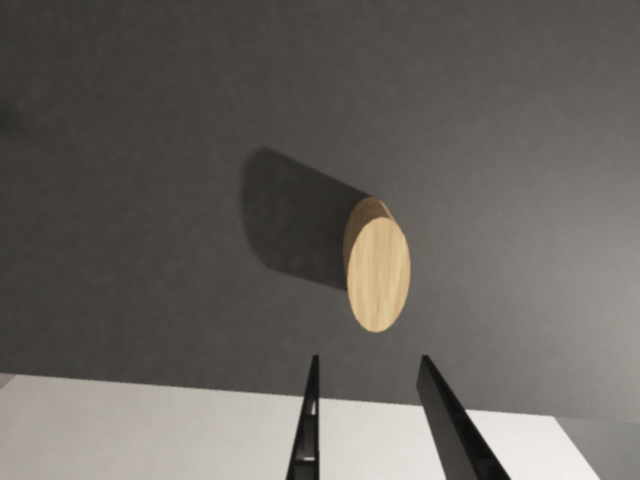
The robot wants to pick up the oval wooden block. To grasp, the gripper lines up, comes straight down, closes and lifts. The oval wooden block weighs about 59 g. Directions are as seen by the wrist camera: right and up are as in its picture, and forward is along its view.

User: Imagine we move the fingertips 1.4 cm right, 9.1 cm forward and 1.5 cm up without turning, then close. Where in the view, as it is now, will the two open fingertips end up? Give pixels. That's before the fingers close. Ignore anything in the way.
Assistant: (338, 295) and (396, 295)

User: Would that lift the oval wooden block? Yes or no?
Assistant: Yes
